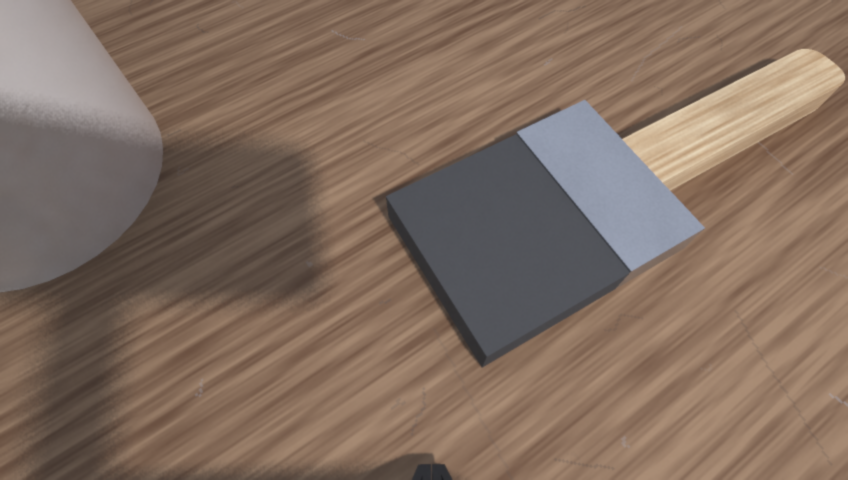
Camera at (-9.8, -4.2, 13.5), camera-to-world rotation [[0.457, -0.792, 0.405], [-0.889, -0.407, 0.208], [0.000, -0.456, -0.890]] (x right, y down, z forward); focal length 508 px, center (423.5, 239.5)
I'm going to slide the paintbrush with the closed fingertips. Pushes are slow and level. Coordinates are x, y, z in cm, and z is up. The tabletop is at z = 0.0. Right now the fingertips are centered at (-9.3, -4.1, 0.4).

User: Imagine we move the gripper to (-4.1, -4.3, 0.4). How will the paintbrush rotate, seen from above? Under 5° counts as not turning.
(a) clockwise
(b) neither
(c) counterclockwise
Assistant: b

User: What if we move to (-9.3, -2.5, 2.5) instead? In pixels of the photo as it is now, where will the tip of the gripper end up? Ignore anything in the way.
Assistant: (363, 432)
